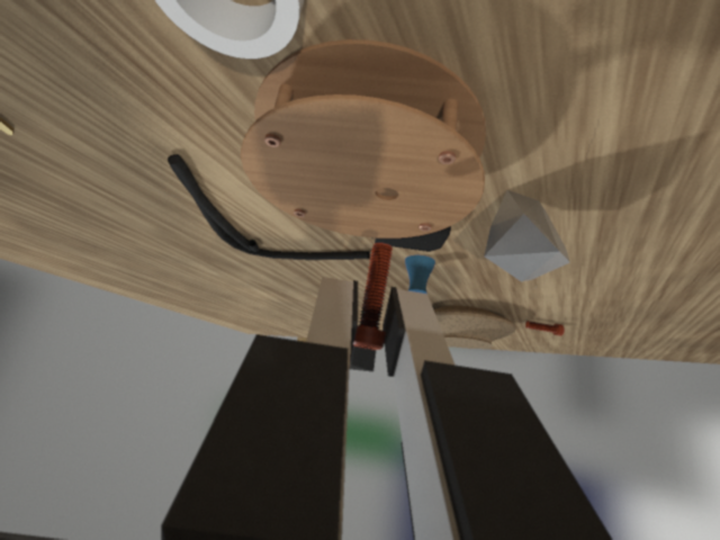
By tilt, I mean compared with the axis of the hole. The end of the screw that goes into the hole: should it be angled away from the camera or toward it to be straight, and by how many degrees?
Away from the camera, 3.7°
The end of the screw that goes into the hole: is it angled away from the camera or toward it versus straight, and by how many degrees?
Toward the camera, 3.7°
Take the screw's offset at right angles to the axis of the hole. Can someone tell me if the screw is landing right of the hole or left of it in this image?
It's landing right of it.
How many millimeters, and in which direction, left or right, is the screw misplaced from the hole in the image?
1.0 mm, right
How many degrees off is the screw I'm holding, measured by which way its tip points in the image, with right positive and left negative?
2.6°
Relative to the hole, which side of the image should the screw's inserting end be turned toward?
Left
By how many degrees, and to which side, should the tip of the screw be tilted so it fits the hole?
2.6° to the left
